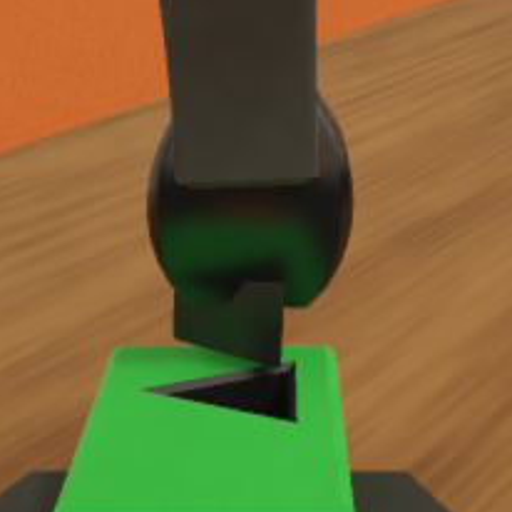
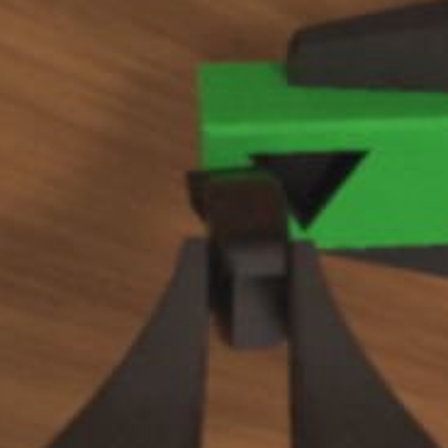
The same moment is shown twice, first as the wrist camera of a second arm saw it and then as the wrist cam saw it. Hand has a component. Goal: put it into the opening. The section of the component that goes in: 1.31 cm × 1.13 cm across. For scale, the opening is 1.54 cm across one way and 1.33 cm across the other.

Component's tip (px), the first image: (244, 343)
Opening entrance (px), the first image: (243, 389)
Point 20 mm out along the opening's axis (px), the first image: (241, 186)
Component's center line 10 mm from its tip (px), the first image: (248, 252)
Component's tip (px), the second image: (230, 188)
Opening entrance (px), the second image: (307, 179)
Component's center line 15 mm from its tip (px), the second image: (245, 255)
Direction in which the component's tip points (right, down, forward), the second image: [-0.16, -0.65, 0.75]
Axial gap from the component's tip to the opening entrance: 1.1 mm
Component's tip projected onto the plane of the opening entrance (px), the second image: (230, 182)
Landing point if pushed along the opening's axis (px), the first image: (244, 353)
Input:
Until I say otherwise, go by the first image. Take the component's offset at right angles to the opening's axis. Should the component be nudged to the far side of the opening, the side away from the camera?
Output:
No
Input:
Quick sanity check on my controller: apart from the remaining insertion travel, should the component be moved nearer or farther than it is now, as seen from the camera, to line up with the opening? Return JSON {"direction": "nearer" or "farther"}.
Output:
{"direction": "nearer"}
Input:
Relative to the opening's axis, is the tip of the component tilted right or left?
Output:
Left
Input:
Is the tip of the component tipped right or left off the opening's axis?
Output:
Left
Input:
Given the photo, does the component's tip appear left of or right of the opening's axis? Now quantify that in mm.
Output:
0.2 mm right
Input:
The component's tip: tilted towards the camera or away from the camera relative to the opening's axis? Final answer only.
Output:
Away
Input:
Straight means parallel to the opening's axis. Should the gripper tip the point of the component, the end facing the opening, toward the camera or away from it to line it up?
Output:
Toward the camera
